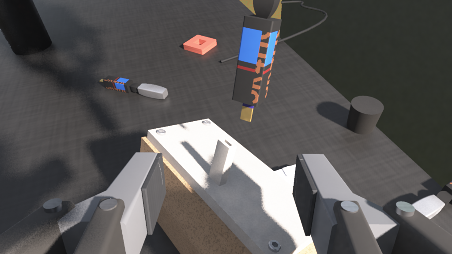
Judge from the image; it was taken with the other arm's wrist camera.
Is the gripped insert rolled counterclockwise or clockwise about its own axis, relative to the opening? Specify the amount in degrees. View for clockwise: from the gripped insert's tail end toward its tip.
Can't tell exactly from this view: probably between 15 degrees counterclockwise and 57 degrees counterclockwise. A closer look or another angle would help.
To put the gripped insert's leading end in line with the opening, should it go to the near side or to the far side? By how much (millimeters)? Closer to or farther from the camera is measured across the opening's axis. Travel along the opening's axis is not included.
5.2 mm to the near side
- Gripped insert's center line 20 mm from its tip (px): (252, 77)
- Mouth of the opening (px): (227, 142)
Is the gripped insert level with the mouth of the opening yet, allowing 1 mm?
No
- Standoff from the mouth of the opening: 10.9 mm
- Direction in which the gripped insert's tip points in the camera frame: [-0.13, 0.88, 0.46]
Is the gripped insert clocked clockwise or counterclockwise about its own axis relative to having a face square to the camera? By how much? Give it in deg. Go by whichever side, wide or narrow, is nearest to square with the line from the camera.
Hard to tell from this view: somewhere between 26 degrees clockwise and 16 degrees counterclockwise. A closer look or another angle would help.
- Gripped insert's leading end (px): (245, 120)
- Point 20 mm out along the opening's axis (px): (237, 103)
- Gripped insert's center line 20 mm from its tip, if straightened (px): (257, 79)
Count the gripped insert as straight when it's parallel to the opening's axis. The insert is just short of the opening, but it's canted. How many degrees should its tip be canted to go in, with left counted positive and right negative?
+6°
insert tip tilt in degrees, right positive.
6
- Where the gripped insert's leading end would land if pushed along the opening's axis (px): (239, 139)
